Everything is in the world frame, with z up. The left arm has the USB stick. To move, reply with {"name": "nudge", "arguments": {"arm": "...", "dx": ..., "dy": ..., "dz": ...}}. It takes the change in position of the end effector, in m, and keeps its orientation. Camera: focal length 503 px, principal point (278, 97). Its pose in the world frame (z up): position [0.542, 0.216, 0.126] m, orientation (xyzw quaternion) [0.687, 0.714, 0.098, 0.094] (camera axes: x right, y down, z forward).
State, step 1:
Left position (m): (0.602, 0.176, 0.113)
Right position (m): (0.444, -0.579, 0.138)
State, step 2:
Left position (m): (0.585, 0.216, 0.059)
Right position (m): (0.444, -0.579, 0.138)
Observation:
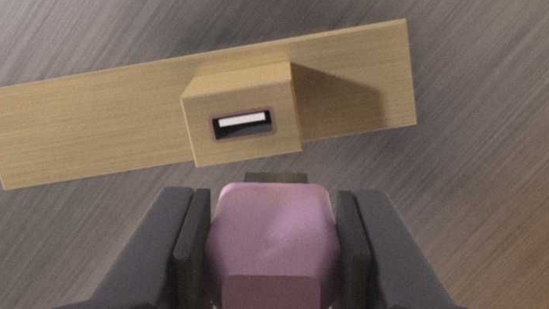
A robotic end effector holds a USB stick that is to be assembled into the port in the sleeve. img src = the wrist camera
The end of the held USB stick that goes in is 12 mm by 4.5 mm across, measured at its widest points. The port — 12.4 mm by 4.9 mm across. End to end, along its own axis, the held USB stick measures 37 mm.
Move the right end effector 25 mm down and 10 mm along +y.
{"name": "nudge", "arguments": {"arm": "right", "dx": 0.000, "dy": 0.010, "dz": -0.025}}
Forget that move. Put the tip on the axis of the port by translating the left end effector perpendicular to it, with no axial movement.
{"name": "nudge", "arguments": {"arm": "left", "dx": -0.008, "dy": -0.007, "dz": 0.000}}
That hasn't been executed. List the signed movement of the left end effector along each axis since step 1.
(-0.017, 0.040, -0.054)
